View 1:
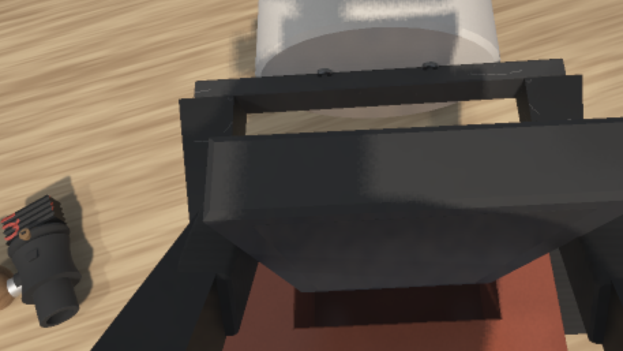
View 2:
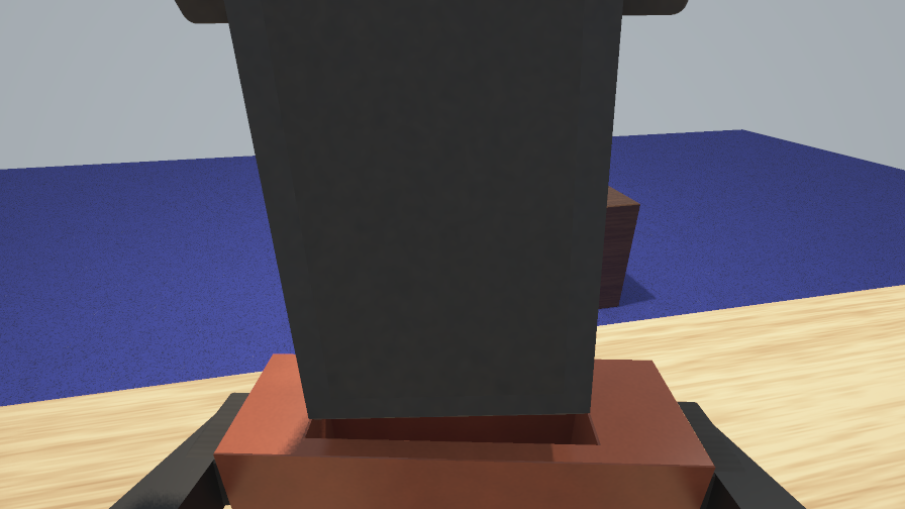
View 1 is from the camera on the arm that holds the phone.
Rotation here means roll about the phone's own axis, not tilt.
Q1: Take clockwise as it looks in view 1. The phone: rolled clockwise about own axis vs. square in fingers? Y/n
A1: No
